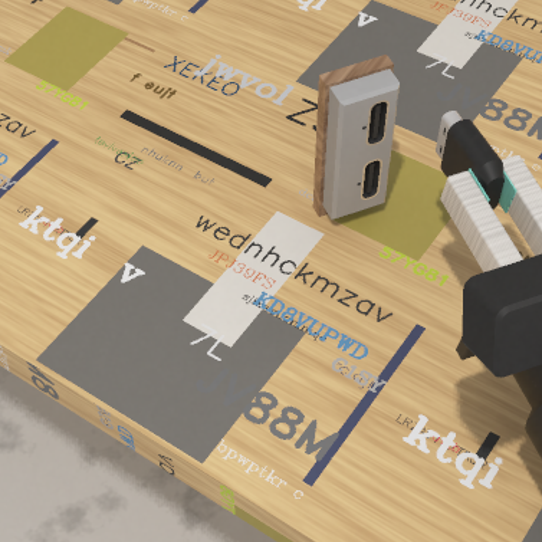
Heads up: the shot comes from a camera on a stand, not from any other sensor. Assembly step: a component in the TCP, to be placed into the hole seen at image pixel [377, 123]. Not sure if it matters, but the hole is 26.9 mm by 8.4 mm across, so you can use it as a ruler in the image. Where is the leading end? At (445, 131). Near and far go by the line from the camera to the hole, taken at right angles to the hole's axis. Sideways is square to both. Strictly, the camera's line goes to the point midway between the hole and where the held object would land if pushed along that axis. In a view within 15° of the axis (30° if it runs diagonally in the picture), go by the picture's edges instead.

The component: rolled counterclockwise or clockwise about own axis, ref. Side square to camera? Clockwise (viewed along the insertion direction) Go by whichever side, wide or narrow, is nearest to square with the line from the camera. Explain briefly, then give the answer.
Across its leading end, its midline runs from (438, 134) to (453, 129)
Square to the camera, that would run from (438, 137) to (453, 126)
So it's rolled about 31° clockwise
=> Clockwise

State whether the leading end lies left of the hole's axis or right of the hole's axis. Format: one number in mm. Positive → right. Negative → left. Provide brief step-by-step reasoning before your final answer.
Leading end at (445, 131), hole at (377, 123)
Gap along the axis ≈ 24.1 mm
Pushed straight in, it lands at (421, 99)
Its miss has a component of 50.2 px right
Scale that way ≈ 2.16 px/mm
Offset = 50.2 / 2.16 = 23.2 mm
=> 23.2

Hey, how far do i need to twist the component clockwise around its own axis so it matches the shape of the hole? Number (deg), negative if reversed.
-1
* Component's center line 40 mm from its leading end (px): (488, 190)
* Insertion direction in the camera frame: [-0.33, -0.74, 0.58]
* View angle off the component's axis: 54 degrees
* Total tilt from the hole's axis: 0 degrees
